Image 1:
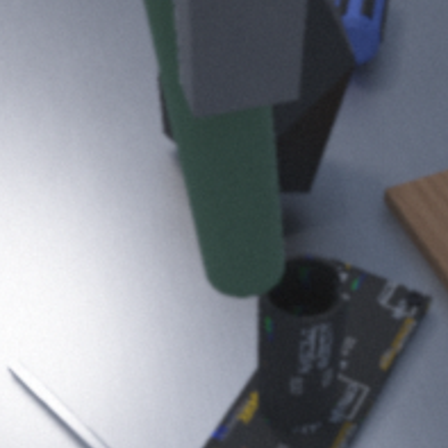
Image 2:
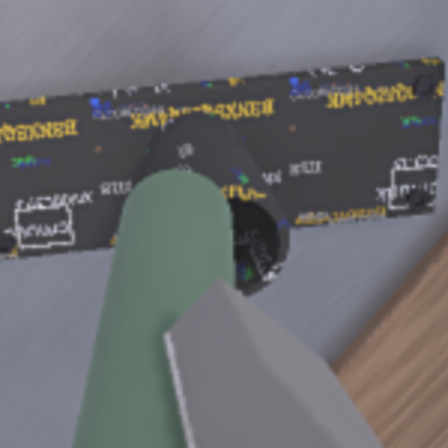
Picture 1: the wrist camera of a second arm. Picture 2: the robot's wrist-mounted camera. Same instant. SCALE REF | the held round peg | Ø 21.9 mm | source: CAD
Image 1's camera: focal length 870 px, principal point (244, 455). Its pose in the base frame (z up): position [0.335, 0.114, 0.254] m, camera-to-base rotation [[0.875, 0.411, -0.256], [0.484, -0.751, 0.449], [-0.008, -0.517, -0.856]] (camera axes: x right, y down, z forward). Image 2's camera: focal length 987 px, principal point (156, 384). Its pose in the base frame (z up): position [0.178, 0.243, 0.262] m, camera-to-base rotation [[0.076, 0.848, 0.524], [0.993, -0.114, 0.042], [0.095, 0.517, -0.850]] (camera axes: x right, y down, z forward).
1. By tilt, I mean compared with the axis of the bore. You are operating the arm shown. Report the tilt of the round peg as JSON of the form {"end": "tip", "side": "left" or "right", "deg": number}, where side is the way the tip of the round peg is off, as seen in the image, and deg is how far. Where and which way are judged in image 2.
{"end": "tip", "side": "right", "deg": 8}
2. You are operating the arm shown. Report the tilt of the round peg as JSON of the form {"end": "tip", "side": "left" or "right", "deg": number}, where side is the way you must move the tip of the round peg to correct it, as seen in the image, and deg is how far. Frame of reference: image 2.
{"end": "tip", "side": "left", "deg": 8}
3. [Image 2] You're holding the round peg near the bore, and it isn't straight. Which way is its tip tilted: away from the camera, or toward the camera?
away
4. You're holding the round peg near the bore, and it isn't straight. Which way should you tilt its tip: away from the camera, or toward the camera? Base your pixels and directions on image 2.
toward
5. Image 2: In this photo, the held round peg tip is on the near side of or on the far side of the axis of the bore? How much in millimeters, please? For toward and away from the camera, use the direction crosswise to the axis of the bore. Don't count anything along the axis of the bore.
near side, 15.4 mm
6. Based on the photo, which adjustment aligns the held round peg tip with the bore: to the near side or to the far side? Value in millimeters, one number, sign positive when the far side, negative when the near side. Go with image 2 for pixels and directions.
15.4
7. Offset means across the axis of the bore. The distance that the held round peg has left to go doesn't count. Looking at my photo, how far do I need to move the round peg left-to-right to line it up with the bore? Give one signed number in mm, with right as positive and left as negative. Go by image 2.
+8.7 mm
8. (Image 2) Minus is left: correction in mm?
8.7 mm
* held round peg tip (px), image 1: (244, 264)
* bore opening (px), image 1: (304, 286)
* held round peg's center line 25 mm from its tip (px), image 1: (234, 202)
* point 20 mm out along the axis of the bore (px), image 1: (308, 235)
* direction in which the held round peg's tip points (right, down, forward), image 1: [0.09, 0.41, 0.91]
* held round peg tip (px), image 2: (176, 222)
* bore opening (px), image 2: (229, 246)
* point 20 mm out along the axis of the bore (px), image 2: (245, 286)
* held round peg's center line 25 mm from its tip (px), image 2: (172, 275)
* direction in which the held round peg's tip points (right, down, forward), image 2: [0.05, -0.51, 0.86]
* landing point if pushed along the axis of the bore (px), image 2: (169, 197)
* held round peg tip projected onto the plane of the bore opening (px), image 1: (244, 299)
